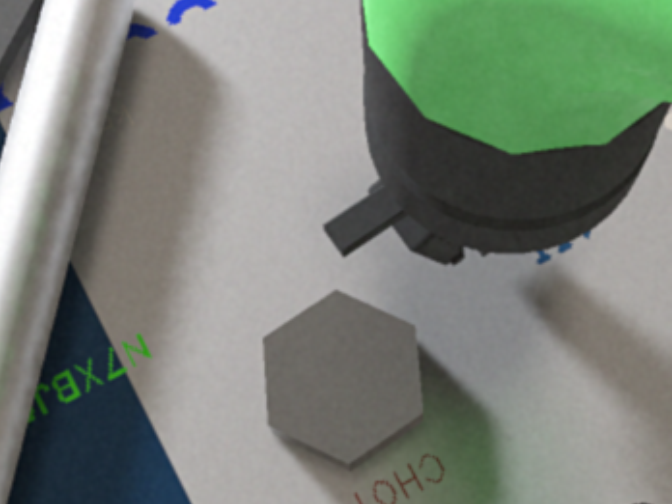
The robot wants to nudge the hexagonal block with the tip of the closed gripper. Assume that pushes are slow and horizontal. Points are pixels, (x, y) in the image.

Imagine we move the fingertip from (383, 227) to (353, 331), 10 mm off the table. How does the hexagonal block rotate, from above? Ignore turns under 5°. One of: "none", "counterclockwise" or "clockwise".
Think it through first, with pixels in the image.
In the image, it goes mostly down.
The center of mass is at (343, 380).
The push's line passes through the center of mass.
Pushing down, through the center of mass, slides it with almost no turn.
Answer: none
